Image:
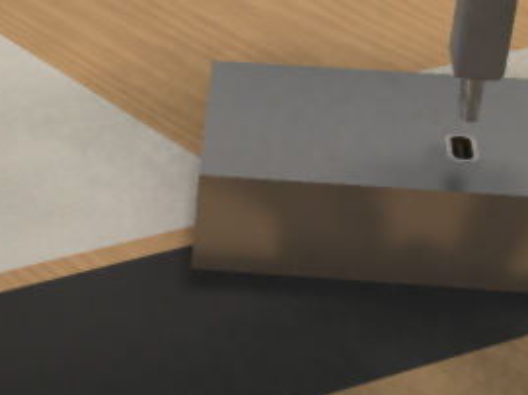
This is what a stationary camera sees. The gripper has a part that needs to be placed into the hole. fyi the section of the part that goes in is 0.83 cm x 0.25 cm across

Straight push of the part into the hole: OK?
Yes. It's lined up and straight, so slide it straight in.
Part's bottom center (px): x=467, y=111
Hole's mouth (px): x=461, y=148
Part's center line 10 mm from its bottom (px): x=479, y=43
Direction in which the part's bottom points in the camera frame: [-0.01, 0.81, 0.59]
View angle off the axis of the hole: 68°
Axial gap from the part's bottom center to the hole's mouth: 0.55 cm
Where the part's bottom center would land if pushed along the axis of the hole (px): x=461, y=148
